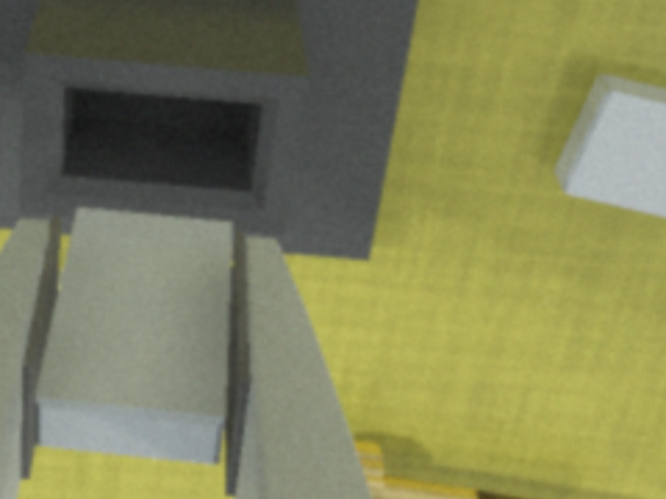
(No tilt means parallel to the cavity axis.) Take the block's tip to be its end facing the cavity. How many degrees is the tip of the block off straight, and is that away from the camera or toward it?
2.2°, toward the camera
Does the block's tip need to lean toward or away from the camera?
It needs to lean away from the camera.
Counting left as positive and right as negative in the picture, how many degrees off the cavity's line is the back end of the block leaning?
1.8°
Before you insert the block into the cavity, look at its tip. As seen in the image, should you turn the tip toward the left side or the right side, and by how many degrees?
The left side, 1.8 degrees
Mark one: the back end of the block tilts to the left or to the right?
left
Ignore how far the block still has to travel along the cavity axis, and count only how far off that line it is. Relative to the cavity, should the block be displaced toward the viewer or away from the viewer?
Toward the viewer
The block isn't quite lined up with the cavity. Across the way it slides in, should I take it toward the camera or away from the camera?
toward
